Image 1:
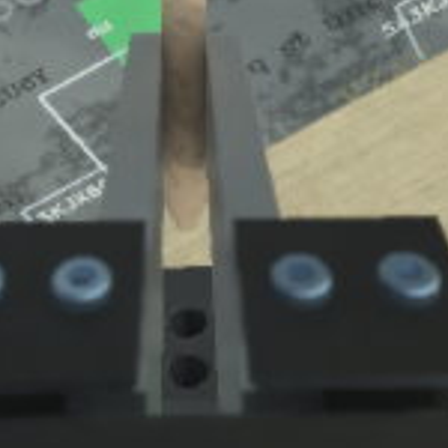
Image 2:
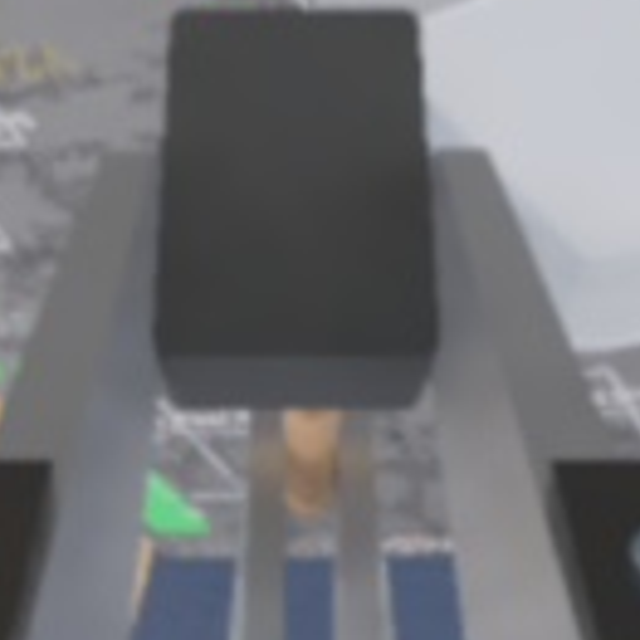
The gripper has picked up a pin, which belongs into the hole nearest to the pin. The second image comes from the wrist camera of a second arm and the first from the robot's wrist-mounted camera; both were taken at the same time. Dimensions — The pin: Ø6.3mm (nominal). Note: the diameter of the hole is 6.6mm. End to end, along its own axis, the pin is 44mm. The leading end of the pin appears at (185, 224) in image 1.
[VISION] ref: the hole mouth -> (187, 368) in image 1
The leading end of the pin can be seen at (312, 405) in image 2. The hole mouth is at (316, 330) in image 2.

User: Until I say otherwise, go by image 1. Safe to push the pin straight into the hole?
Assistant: Yes. It's lined up and straight, so slide it straight in.
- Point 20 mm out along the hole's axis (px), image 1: (186, 265)
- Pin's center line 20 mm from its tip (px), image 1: (184, 108)
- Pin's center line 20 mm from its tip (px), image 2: (310, 448)
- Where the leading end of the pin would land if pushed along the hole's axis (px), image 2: (316, 331)
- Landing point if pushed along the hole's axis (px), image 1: (187, 368)
